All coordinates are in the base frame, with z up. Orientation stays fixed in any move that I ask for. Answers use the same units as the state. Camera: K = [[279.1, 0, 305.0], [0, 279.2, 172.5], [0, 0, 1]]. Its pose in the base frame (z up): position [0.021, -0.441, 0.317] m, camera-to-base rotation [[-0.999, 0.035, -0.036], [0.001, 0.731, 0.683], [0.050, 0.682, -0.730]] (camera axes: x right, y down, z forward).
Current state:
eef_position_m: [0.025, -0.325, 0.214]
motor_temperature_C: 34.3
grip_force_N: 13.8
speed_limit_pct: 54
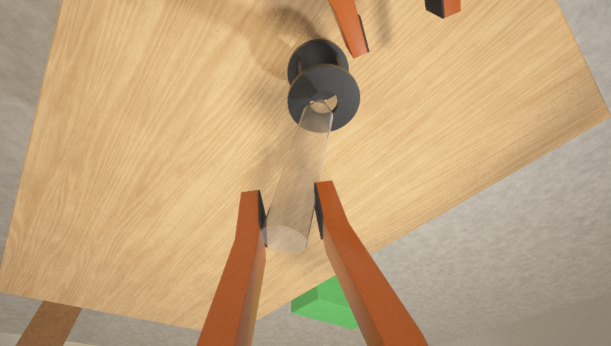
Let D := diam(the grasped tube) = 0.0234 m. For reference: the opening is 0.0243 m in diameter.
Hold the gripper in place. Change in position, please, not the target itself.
[0.000, 0.000, 0.000]

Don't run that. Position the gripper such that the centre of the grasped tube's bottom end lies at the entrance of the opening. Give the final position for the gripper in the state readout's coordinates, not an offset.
[0.022, -0.319, 0.206]
